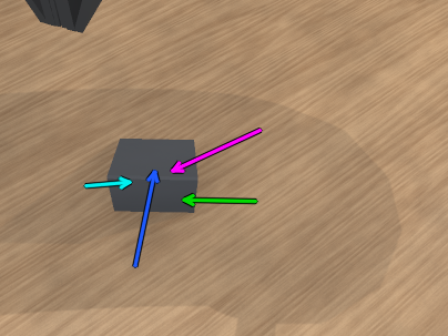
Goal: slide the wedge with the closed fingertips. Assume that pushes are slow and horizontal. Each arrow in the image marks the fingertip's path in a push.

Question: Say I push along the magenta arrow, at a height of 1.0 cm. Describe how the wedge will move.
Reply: It slides along with almost no turn.

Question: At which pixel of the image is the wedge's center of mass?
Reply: (154, 174)

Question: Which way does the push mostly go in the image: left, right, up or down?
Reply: left

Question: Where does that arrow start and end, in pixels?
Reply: From (260, 130) to (173, 170)
